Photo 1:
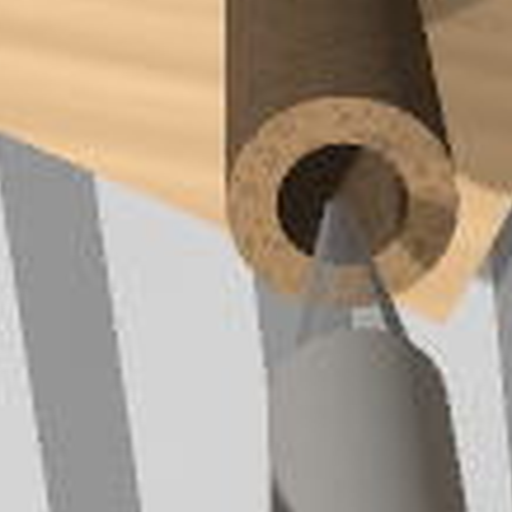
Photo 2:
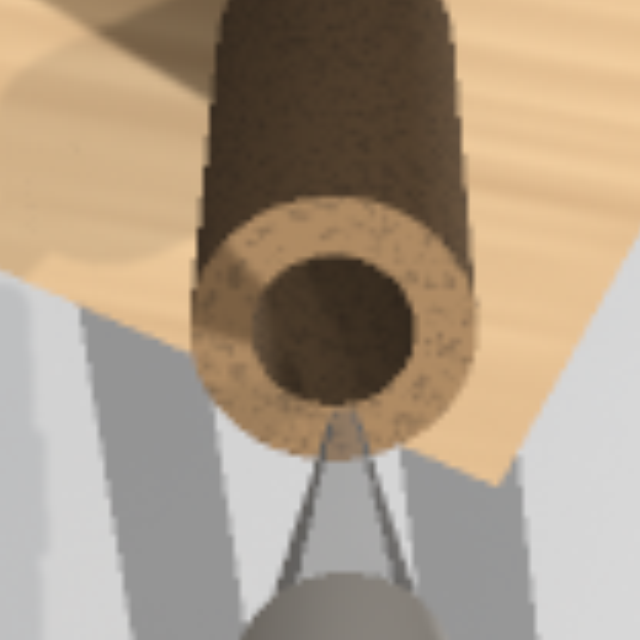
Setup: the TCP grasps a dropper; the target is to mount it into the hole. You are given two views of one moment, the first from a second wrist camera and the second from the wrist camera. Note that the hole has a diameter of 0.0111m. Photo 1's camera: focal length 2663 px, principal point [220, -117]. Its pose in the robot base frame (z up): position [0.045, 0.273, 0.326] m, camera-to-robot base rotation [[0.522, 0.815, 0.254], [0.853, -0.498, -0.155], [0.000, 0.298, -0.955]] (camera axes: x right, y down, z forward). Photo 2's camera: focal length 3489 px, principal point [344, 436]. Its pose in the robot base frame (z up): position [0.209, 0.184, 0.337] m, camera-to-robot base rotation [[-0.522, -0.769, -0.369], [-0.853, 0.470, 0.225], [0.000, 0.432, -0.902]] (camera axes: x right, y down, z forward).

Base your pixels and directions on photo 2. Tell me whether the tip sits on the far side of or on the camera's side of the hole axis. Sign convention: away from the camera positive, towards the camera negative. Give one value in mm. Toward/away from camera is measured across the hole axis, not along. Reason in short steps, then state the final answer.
Photo 2: tip at [344, 421], hole at [333, 330]
Photo 1: tip at [337, 210], hole at [342, 204]
Let g be the gap along the axis, d the offset away from photo 2's camera, and s the offset to the right in photo 2
s ≈ 0.8 mm
In photo 2 it looks 6.0 mm out along the axis: 0.4 g + 0.91 d = 6.0
In photo 1 it looks 0.4 mm out along the axis: 0.41 g - 0.91 d - 0.1 s = 0.4
Solving: g = 8.0 mm, d = 3.1 mm
So: 3.1
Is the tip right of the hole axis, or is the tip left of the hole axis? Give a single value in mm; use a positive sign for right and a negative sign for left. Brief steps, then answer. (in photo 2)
Tip at [344, 421], hole at [333, 330]
Gap along the axis ≈ 7.9 mm
Pushed straight in, it lands at [344, 371]
Its miss has a component of 11.5 px right
Scale that way ≈ 14.84 px/mm
Offset = 11.5 / 14.84 = 0.8 mm
So: 0.8
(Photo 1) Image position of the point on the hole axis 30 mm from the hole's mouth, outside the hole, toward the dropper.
[360, 374]
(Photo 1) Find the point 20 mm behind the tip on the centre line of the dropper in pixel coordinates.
[349, 323]
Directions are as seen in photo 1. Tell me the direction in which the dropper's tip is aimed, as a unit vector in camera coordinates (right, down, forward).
[0.00, -0.30, 0.95]
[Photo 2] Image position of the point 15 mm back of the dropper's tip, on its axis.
[344, 526]
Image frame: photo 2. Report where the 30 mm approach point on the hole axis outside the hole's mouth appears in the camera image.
[331, 535]
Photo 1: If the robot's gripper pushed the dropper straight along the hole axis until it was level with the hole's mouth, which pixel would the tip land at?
[333, 170]
